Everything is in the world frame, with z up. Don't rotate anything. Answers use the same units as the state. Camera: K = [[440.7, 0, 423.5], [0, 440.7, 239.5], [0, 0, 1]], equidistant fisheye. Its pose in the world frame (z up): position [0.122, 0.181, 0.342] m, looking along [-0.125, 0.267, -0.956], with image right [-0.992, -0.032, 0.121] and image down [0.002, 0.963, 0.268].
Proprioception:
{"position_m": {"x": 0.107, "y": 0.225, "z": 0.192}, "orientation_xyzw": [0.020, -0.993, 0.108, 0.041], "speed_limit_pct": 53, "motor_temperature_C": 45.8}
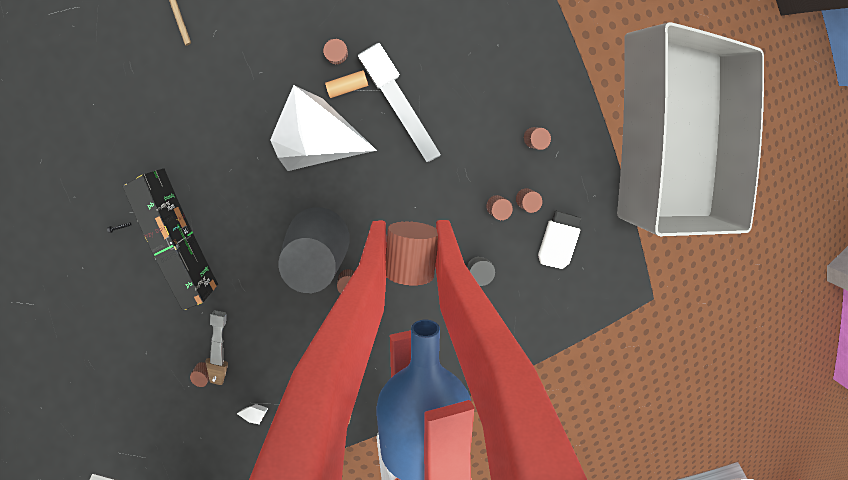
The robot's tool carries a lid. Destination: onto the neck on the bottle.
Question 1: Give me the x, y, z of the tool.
{"x": 0.107, "y": 0.225, "z": 0.192}
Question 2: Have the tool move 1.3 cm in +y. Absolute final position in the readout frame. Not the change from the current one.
{"x": 0.107, "y": 0.238, "z": 0.192}
